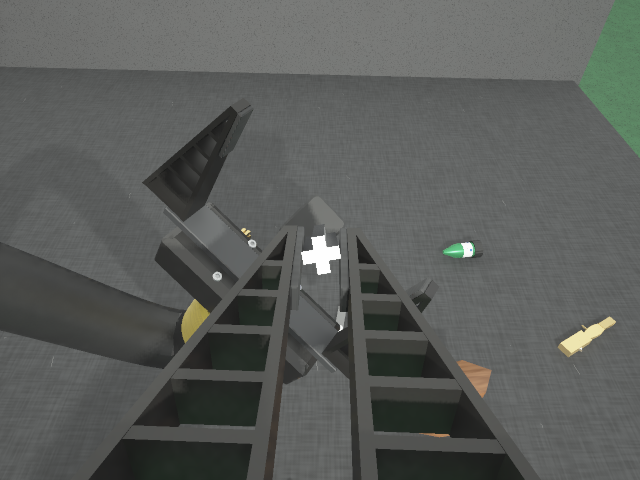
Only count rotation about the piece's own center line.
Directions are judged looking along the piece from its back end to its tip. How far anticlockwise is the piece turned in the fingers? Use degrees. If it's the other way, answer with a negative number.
12
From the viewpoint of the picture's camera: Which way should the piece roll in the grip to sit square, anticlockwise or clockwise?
clockwise
